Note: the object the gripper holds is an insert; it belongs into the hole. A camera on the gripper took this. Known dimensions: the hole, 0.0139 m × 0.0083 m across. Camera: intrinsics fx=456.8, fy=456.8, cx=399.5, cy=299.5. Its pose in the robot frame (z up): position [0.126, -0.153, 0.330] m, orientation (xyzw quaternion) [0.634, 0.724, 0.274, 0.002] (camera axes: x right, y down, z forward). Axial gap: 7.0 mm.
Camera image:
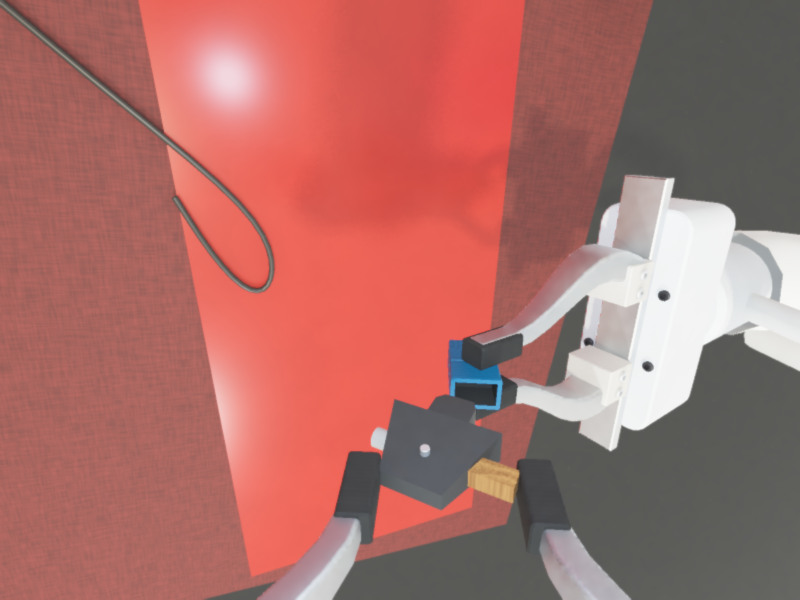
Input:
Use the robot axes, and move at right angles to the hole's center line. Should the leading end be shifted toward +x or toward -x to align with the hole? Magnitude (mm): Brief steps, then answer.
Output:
Move to the right ≈ 5.5 mm, along [-0.34, 0.85, 0.40]
Move further from the camera ≈ 1.1 mm, along [0.94, 0.31, 0.14]
x: 5.5 × -0.34 + 1.1 × 0.94 = -0.8 mm
Answer: -x, 0.8 mm

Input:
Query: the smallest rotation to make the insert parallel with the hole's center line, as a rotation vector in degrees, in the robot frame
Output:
[-21, -13, -6]

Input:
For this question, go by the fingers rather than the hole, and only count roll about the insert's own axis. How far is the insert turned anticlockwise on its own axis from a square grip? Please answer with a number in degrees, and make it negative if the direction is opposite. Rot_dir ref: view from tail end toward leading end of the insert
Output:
+2

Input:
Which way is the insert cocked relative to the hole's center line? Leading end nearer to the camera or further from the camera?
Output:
nearer

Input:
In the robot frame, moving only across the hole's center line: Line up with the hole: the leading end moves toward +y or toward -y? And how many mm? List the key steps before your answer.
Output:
Move to the right ≈ 5.5 mm, along [-0.34, 0.85, 0.40]
Move further from the camera ≈ 1.1 mm, along [0.94, 0.31, 0.14]
y: 5.5 × 0.85 + 1.1 × 0.31 = 5.0 mm
Answer: +y, 5.0 mm

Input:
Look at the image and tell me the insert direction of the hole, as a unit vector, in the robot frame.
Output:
[0.00, 0.42, -0.91]

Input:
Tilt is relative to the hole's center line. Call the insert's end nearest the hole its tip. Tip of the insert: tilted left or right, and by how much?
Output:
Right by 25°

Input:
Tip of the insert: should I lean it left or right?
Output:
Left.

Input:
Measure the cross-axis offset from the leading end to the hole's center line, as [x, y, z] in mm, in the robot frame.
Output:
[-0.9, 5.0, 2.3]

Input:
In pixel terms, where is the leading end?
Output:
(459, 404)

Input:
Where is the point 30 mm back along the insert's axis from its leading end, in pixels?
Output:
(418, 474)

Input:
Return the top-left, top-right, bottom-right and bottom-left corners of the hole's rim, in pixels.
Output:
(455, 382), (498, 384), (495, 406), (453, 403)

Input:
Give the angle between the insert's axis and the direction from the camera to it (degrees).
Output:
46°

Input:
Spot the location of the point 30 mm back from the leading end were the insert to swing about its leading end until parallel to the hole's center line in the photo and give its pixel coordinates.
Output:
(465, 470)

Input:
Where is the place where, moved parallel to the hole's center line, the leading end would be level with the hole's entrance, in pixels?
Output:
(458, 393)

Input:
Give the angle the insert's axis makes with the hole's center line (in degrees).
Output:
26°
